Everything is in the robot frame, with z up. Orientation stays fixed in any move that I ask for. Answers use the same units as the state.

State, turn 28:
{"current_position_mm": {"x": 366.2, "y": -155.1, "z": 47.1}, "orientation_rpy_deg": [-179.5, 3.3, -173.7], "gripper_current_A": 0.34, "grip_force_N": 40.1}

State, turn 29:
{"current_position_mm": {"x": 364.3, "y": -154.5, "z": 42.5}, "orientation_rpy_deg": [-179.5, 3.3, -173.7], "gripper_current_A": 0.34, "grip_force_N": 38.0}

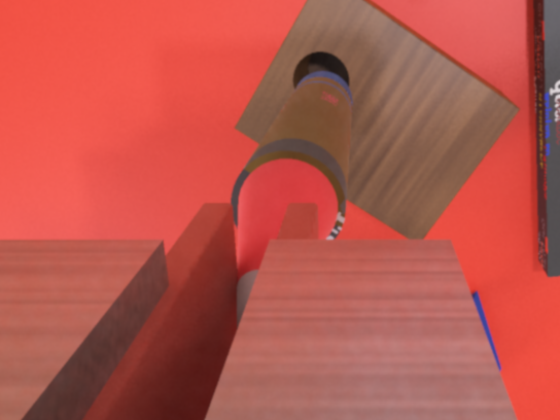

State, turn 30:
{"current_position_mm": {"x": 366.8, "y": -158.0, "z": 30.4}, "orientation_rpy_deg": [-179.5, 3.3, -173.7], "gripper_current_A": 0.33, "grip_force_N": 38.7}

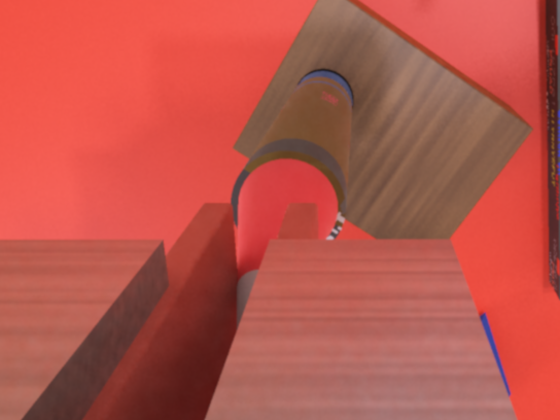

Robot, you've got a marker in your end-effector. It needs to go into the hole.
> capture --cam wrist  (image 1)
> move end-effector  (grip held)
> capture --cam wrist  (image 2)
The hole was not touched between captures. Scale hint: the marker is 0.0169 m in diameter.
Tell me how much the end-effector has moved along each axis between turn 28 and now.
{"x": 0.6, "y": -2.9, "z": -16.7}
